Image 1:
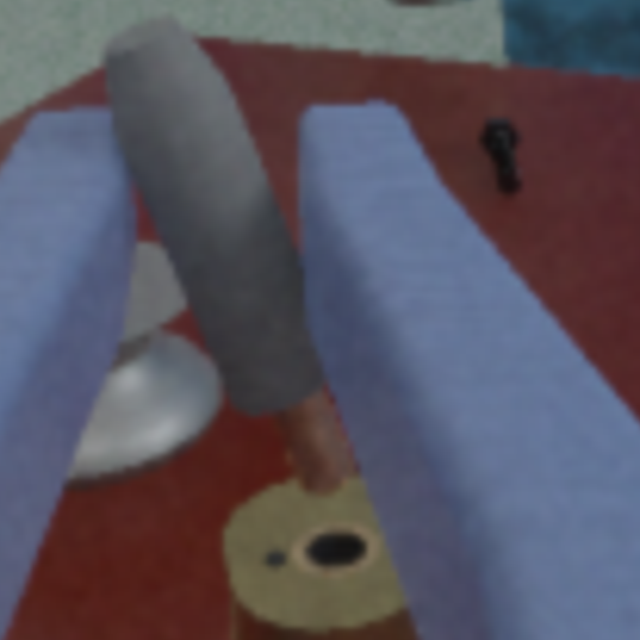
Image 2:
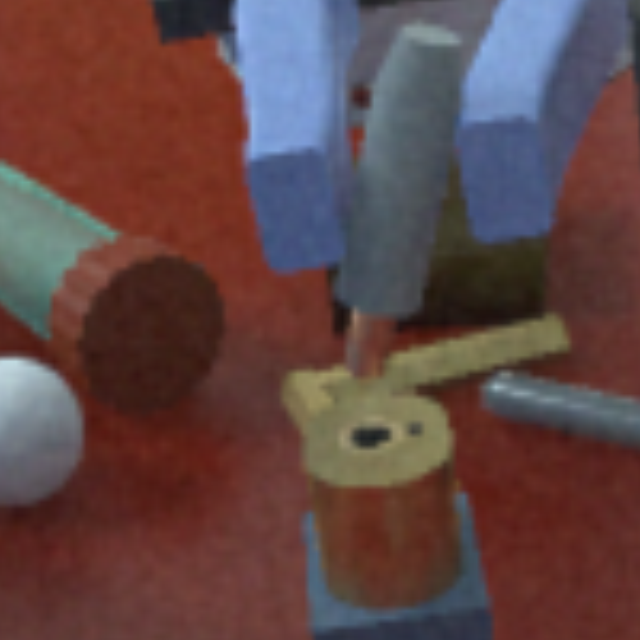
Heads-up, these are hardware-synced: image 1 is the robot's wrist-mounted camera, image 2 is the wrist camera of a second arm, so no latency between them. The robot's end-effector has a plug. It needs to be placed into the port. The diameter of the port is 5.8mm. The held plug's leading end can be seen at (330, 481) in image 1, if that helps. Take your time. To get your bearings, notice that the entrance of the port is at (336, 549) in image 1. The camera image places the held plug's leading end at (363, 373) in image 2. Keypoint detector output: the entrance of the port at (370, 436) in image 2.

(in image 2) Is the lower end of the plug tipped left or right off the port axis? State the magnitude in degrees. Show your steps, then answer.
Lower end at (363, 373)
30 mm back along its center line: (406, 156)
If it were straight, that would be at (336, 151)
The difference has a component of 68.3 px right
At about 8.42 px/mm, that's 68.3 / 8.42 = 8.1 mm
Its upper end leans asin(8.1 / 30) = 16° that way, so its lower end points left
Answer: Left, 16°
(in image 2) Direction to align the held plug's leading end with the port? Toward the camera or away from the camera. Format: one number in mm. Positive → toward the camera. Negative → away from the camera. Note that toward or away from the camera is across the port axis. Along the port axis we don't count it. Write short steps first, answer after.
Image 2: lower end at (363, 373), port at (370, 436)
Image 1: lower end at (330, 481), port at (336, 549)
Let g be the gap along the axis, d the offset away from image 2's camera, and s the offset to the right in image 2
s ≈ 0.2 mm
In image 2 it looks 8.0 mm out along the axis: 0.87 g + 0.5 d = 8.0
In image 1 it looks 5.7 mm out along the axis: 0.83 g - 0.55 d - 0.08 s = 5.7
Solving: g = 8.1 mm, d = 1.9 mm
Answer: 1.9
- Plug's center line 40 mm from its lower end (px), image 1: (163, 90)
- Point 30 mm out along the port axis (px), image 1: (305, 247)
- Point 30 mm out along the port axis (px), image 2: (343, 220)
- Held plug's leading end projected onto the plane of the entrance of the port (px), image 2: (370, 428)
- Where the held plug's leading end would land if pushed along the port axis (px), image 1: (338, 562)
